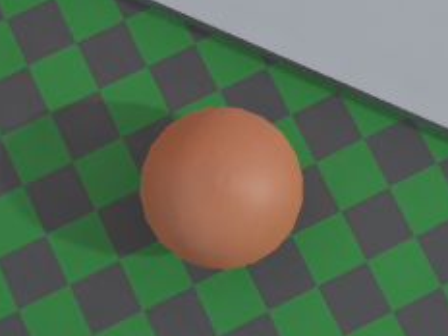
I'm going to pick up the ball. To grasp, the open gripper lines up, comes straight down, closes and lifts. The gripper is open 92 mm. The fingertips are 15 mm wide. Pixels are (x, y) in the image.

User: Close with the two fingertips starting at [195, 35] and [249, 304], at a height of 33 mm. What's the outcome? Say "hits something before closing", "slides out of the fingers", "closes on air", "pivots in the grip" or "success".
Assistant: success
